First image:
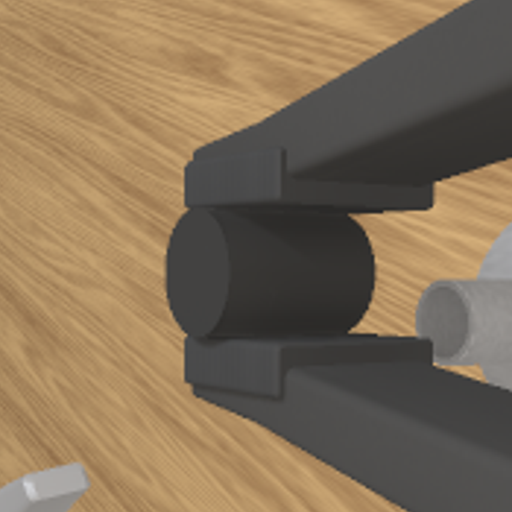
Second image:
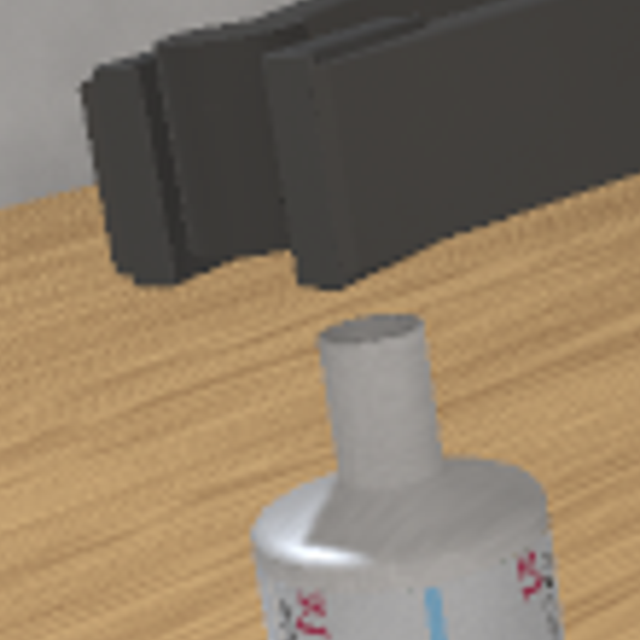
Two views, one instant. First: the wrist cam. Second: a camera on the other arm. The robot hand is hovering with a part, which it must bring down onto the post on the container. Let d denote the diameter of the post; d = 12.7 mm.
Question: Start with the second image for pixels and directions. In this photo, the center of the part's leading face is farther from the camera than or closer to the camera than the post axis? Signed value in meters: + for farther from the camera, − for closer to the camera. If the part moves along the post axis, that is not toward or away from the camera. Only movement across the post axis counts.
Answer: -0.002

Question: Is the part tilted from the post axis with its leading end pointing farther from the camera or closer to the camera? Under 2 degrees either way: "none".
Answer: none

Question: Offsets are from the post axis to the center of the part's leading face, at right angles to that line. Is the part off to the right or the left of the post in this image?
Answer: The left

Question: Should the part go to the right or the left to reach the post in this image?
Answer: The right
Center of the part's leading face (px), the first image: (339, 273)
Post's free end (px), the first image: (443, 322)
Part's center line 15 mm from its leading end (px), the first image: (251, 272)
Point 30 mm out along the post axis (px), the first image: (270, 327)
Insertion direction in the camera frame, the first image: [0.84, 0.00, 0.55]
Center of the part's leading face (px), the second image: (264, 240)
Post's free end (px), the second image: (370, 327)
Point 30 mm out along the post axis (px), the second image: (331, 72)
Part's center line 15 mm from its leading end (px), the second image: (242, 110)
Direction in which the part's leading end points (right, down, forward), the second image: [0.15, 0.94, 0.31]
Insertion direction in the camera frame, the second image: [0.15, 0.94, 0.31]
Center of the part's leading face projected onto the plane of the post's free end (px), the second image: (282, 346)
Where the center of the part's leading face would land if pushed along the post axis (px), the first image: (406, 273)

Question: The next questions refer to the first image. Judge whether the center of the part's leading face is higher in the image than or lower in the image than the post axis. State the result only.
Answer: Higher
